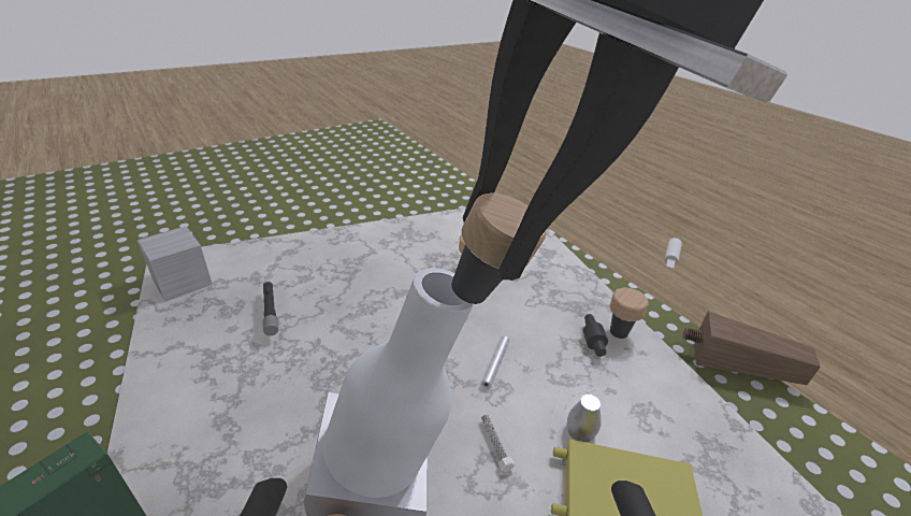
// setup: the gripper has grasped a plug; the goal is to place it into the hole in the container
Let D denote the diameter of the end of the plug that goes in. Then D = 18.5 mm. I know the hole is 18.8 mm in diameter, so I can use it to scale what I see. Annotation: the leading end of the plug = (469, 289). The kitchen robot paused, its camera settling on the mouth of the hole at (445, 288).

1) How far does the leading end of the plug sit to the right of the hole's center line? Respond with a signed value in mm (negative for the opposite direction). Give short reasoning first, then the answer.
Tip at (469, 289), hole at (445, 288)
Gap along the axis ≈ 5.4 mm
Pushed straight in, it lands at (463, 300)
Its miss has a component of 21.9 px to the right
Scale that way ≈ 2.63 px/mm
Offset = 21.9 / 2.63 = 8.3 mm
Answer: 8.3
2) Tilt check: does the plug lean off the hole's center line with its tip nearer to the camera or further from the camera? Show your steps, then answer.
If it were straight, the plug would be seen about 55° from end-on
It's seen about 51° from end-on
Its tail end leans 55 - 51 = 4° nearer to the camera, so its tip points further from the camera
Answer: Further
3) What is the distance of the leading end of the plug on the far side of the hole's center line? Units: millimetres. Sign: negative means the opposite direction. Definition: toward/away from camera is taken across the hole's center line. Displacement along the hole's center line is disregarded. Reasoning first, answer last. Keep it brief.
Tip at (469, 289), hole at (445, 288)
Gap along the axis ≈ 5.4 mm
Pushed straight in, it lands at (463, 300)
Its miss has a component of 2.8 px nearer to the camera
Scale that way ≈ 1.55 px/mm
Offset = 2.8 / 1.55 = 1.8 mm
Answer: -1.8
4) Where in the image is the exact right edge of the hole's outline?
(467, 298)
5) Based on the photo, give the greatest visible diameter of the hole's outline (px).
49 px
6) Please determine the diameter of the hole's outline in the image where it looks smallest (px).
29 px
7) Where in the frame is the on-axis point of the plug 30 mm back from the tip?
(504, 229)
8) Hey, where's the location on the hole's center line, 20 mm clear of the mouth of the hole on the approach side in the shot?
(463, 247)
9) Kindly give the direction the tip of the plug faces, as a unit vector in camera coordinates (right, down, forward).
[-0.38, 0.71, 0.60]
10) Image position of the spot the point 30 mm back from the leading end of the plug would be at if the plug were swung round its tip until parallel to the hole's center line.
(500, 223)
